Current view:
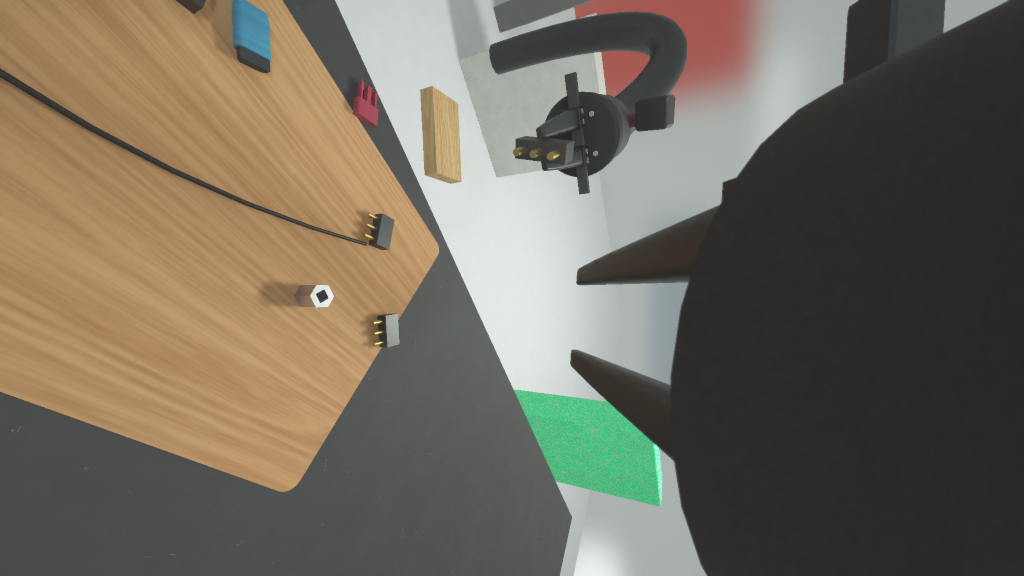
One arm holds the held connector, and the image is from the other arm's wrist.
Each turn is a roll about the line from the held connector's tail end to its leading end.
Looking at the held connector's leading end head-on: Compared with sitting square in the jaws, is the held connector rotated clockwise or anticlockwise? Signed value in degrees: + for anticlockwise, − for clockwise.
-15

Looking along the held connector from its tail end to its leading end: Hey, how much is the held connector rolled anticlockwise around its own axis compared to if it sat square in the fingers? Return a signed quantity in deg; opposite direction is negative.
15

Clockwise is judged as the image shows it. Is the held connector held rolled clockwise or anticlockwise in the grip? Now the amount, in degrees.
Clockwise, 15°

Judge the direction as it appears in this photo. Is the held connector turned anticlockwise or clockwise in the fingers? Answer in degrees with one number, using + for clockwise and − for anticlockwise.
15
